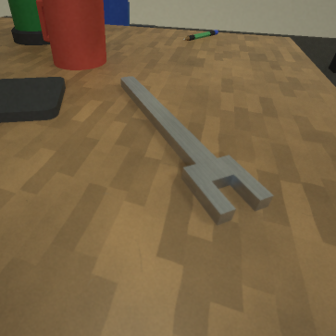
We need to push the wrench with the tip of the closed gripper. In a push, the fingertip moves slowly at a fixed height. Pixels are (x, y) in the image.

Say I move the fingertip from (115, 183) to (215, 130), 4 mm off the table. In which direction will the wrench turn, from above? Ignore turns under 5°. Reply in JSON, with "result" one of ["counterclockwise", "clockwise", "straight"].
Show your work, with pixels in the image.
In the image, it goes mostly right.
The center of mass is at (169, 127).
The push's line passes below the center of mass.
Pushing right, below the center of mass, turns it counterclockwise.
Answer: {"result": "counterclockwise"}
